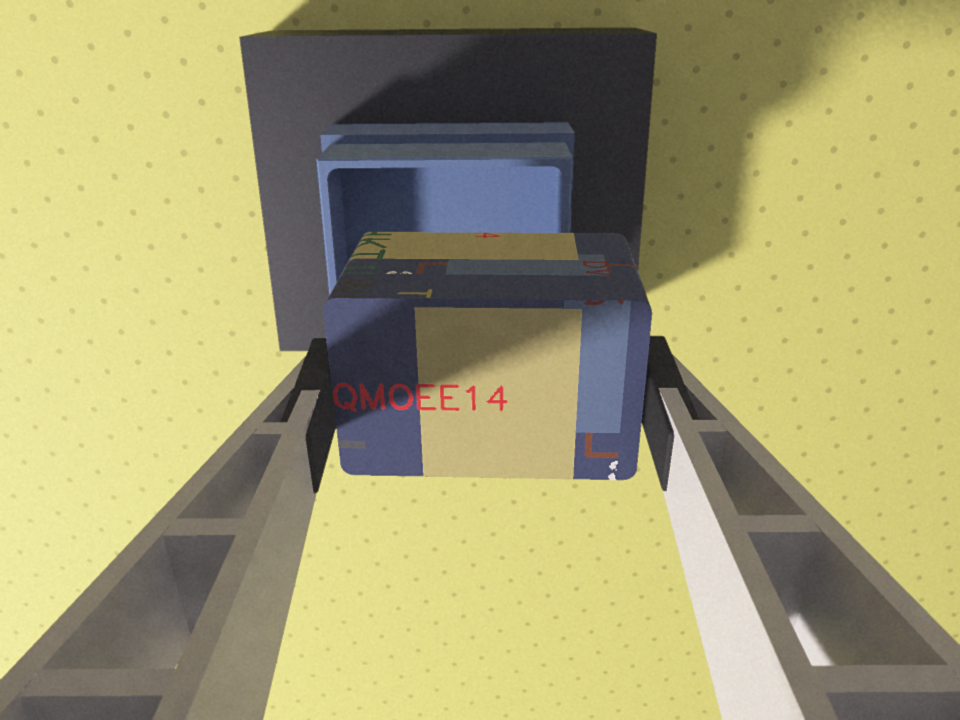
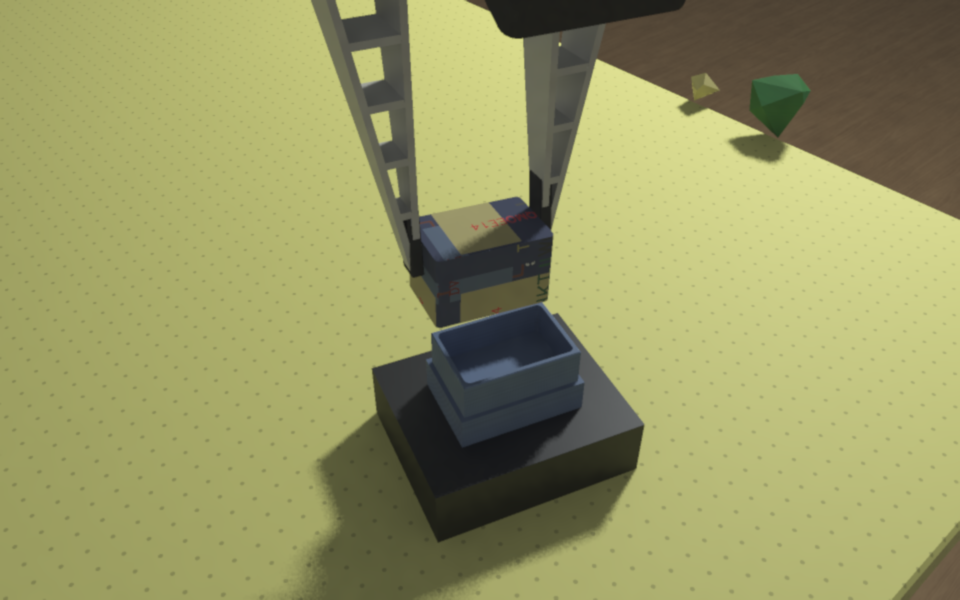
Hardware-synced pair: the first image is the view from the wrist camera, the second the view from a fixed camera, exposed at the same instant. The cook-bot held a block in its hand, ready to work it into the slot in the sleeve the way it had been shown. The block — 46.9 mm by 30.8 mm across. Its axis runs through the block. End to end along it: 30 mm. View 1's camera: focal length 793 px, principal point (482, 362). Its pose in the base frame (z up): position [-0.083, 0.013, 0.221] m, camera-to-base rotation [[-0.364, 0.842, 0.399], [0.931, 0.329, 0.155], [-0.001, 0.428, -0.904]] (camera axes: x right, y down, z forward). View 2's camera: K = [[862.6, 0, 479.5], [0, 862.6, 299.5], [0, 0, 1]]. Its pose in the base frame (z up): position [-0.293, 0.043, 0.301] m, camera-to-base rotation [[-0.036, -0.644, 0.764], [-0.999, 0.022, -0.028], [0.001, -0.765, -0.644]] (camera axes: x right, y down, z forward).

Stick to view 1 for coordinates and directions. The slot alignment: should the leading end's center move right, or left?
left
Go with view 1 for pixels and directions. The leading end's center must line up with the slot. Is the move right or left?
left
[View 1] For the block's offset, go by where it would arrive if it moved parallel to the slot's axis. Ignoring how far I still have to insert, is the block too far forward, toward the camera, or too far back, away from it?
It's too far back.
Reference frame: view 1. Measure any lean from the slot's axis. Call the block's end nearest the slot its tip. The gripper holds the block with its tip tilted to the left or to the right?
The tip is tilted to the right.
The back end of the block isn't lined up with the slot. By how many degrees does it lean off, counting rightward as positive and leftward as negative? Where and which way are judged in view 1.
-2°
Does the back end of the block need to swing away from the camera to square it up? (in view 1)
No
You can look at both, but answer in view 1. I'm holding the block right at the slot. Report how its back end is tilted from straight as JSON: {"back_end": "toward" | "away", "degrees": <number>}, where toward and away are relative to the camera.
{"back_end": "away", "degrees": 2}
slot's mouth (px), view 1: (446, 243)
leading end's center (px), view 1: (493, 313)
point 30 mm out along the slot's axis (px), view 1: (439, 293)
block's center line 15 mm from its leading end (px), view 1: (490, 349)
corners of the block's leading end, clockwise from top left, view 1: (359, 231), (628, 233), (615, 388), (372, 384)
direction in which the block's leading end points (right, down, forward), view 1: [0.04, -0.46, 0.89]
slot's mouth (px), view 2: (505, 342)
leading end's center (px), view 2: (478, 292)
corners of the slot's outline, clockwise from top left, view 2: (436, 334), (539, 303), (574, 350), (466, 384)
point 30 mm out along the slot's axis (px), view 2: (506, 285)
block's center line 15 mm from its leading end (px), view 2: (479, 260)
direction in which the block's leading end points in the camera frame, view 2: [-0.02, 0.80, 0.60]
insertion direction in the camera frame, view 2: [0.00, 0.76, 0.64]
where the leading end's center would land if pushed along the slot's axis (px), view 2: (478, 339)
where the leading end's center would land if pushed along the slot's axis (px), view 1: (491, 269)
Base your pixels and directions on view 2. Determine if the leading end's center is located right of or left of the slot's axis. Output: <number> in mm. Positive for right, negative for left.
-11
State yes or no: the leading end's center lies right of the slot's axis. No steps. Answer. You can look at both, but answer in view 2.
no
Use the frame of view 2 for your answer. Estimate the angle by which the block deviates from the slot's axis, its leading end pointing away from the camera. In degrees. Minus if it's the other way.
-3
